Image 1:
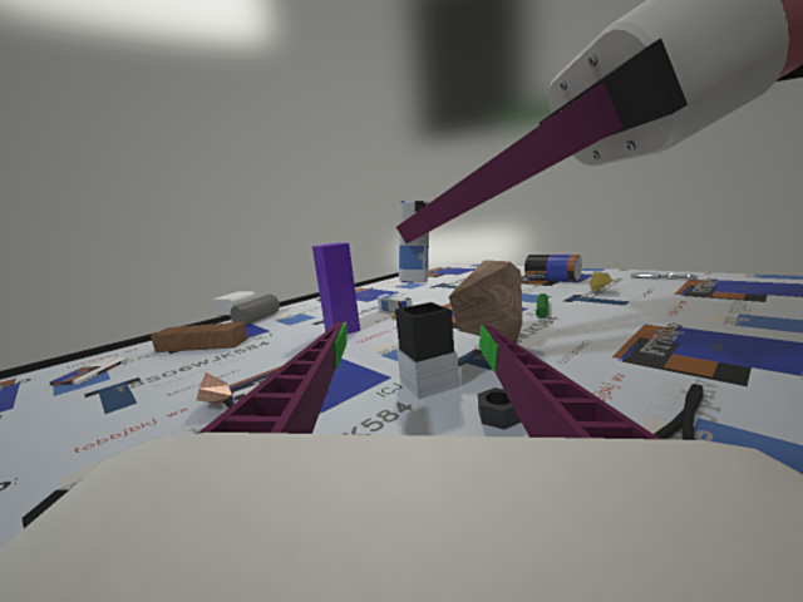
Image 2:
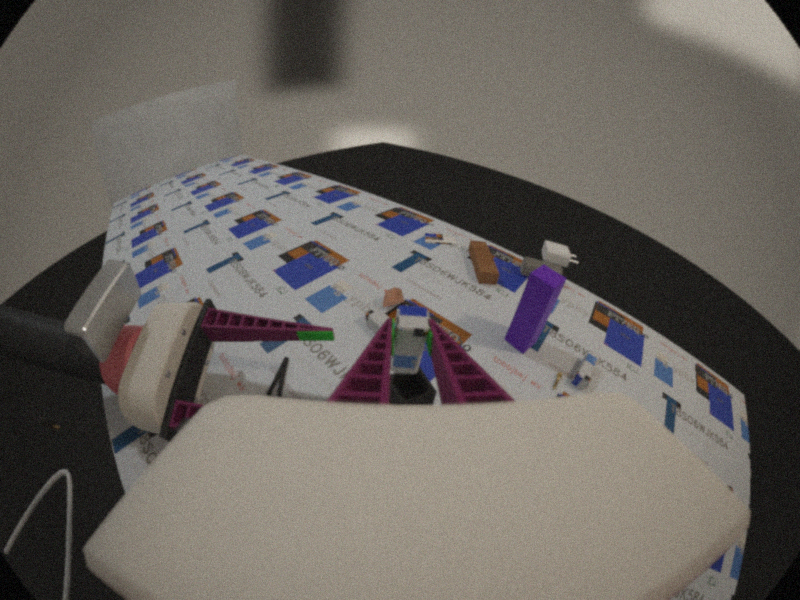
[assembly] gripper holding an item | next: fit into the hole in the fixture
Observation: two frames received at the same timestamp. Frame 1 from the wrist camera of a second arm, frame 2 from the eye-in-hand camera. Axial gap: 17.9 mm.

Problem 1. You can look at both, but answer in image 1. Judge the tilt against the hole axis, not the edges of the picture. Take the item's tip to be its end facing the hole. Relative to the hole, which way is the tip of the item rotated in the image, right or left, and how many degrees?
Left, 6 degrees
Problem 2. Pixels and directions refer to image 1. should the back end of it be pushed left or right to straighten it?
left
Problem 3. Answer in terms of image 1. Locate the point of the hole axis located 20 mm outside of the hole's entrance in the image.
(419, 275)
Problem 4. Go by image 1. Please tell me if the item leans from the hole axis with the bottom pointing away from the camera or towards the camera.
Towards
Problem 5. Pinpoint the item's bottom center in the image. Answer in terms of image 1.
(413, 280)
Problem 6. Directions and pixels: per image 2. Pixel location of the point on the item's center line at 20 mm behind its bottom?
(408, 343)
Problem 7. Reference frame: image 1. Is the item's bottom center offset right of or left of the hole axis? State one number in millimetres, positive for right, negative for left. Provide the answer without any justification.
-3.3
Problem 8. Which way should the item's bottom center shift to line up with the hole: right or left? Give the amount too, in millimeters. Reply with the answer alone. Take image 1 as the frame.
3.3 mm right
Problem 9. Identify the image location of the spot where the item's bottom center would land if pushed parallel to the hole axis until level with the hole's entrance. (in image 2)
(402, 379)
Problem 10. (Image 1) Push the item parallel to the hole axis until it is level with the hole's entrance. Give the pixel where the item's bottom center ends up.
(416, 312)
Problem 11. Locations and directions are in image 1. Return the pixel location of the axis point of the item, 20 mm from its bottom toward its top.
(414, 244)
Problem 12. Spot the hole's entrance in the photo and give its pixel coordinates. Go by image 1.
(422, 309)
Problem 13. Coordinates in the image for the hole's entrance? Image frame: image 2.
(410, 383)
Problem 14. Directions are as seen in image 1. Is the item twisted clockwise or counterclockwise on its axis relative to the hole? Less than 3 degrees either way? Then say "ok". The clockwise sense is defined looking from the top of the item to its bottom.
Clockwise
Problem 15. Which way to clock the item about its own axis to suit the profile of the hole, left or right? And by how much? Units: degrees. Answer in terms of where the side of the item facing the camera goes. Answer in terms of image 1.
27 degrees right
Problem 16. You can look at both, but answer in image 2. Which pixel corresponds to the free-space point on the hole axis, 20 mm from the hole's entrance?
(413, 365)
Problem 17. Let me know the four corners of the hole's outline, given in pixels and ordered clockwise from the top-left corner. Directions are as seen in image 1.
(400, 308), (429, 302), (445, 309), (413, 316)
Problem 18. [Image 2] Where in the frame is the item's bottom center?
(404, 362)
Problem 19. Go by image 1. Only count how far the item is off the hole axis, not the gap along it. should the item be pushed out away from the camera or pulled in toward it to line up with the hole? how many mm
pushed out away from the camera, 5.1 mm
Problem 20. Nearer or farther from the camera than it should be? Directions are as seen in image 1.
nearer
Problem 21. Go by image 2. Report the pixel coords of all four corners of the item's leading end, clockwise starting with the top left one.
(392, 352), (415, 353), (415, 373), (392, 372)
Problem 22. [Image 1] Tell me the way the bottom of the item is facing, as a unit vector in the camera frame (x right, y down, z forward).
[-0.01, 0.98, 0.20]
